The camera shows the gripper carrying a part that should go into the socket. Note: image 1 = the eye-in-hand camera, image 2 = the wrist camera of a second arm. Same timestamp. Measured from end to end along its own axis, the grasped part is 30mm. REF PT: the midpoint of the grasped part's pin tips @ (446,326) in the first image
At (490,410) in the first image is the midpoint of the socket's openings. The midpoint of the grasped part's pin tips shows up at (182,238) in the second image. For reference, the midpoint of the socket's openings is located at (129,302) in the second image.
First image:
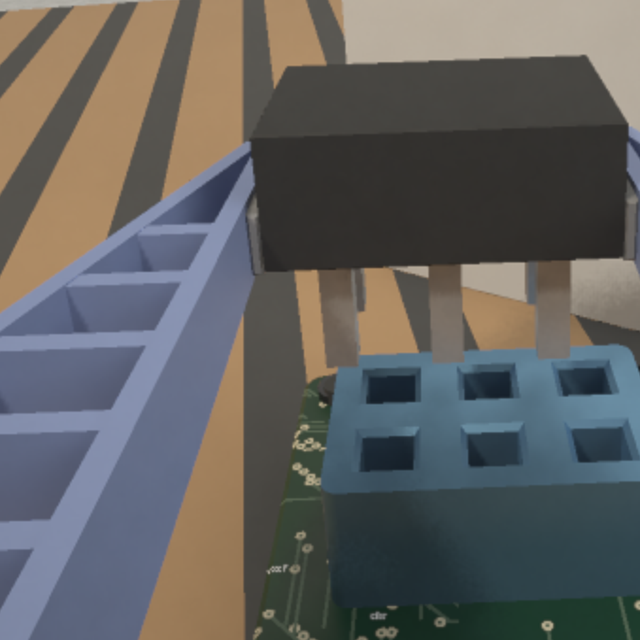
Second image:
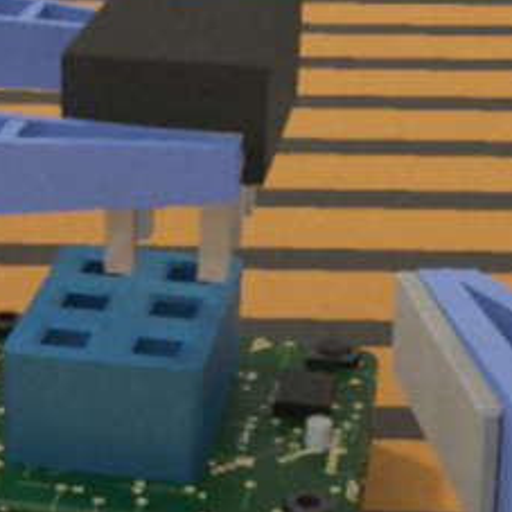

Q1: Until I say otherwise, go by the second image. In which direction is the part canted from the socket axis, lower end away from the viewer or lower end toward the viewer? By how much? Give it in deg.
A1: 0 deg
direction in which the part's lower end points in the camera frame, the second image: [0.00, 0.91, 0.41]
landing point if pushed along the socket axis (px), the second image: (181,292)
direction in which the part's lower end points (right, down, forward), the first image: [0.03, 0.93, 0.36]
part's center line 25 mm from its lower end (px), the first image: (439,132)
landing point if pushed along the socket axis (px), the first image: (449,381)
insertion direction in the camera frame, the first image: [0.03, 0.93, 0.36]
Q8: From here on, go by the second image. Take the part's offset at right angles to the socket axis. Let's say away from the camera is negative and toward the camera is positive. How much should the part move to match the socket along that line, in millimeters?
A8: +4 mm
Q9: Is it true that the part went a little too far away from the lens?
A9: Yes
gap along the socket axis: 8 mm
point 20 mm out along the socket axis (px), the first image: (487,259)
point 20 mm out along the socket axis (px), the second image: (131,160)
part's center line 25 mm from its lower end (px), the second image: (188,56)
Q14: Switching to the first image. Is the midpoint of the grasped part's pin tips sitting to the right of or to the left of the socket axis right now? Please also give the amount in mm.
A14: left, 5 mm
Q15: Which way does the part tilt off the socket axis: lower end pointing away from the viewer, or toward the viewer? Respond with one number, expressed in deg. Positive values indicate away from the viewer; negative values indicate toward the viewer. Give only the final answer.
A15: 0
